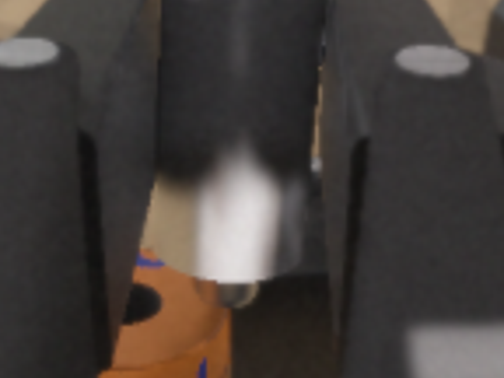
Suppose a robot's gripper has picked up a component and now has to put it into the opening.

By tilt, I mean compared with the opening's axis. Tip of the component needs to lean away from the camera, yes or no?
Yes
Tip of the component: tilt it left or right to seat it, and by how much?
Right by 3.9°
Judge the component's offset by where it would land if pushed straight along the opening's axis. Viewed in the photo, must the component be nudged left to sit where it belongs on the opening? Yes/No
Yes
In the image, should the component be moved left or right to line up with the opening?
Left
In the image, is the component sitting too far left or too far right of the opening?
Right
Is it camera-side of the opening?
Yes.
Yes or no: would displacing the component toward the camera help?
No
